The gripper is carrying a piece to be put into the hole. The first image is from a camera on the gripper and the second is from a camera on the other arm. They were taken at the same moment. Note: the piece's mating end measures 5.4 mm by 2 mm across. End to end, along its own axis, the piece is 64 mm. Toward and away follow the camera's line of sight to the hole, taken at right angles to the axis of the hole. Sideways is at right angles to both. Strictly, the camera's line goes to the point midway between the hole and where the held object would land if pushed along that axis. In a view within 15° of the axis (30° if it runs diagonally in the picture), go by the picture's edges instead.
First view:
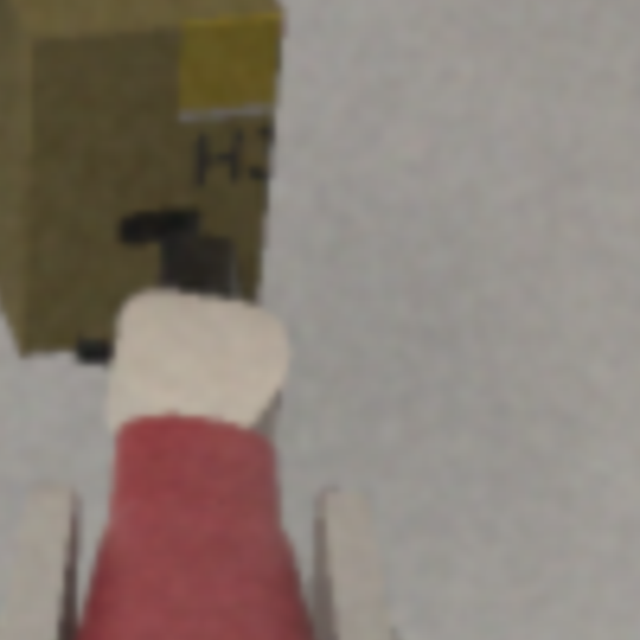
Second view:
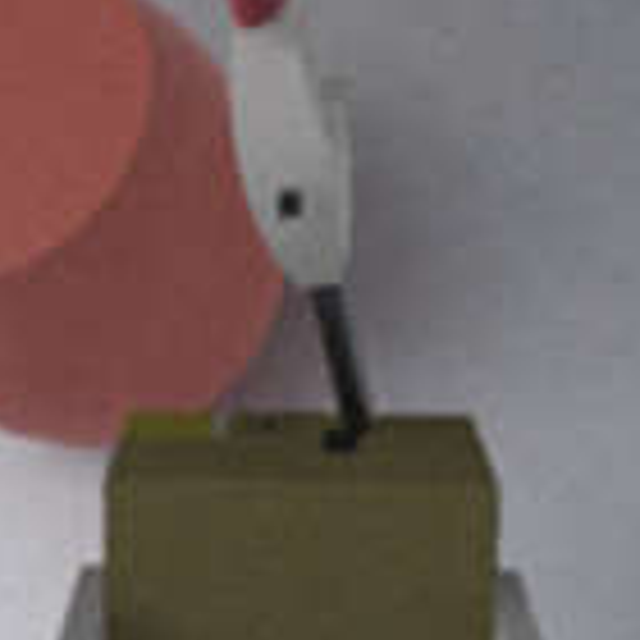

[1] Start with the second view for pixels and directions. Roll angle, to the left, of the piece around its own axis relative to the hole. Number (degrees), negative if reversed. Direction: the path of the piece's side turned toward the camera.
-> 7
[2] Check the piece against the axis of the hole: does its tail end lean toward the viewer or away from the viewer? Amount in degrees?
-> toward, 18 degrees
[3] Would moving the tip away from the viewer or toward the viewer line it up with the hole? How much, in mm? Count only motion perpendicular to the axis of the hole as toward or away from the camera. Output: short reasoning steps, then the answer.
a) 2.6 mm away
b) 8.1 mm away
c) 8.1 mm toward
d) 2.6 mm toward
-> The second view: tip at [359, 417], hole at [341, 441]
The first view: tip at [198, 246], hole at [160, 226]
Let g be the gap along the axis, d the offset away from the second view's camera, and s the offset to the right in the second view
s ≈ 1.2 mm
In the second view it looks 1.7 mm out along the axis: 0.96 g + 0.28 d = 1.7
In the first view it looks 1.8 mm across the axis (right is positive): 0.89 d - 0.45 s = 1.8
Solving: g = 1.0 mm, d = 2.6 mm
Answer: d
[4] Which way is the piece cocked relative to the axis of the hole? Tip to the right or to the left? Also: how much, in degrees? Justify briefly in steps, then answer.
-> Tip at [359, 417]
20 mm back along its center line: [299, 163]
If it were straight, that would be at [365, 133]
The difference has a component of 63.9 px to the left
At about 15.1 px/mm, that's 63.9 / 15.1 = 4.2 mm
Its tail end leans asin(4.2 / 20) = 12° that way, so its tip points to the right
Answer: right, 12 degrees
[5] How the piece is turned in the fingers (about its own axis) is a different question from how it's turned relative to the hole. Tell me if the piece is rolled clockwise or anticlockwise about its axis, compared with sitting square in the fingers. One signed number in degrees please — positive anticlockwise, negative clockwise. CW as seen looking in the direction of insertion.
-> -7
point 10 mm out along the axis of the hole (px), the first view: [201, 310]
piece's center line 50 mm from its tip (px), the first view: [195, 617]
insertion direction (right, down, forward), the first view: [-0.28, -0.55, 0.79]
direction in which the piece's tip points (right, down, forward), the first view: [0.00, -0.36, 0.93]
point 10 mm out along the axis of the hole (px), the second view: [344, 300]
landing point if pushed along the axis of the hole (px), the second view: [358, 431]
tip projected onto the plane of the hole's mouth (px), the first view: [194, 238]
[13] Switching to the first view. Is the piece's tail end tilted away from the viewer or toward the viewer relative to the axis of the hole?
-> toward
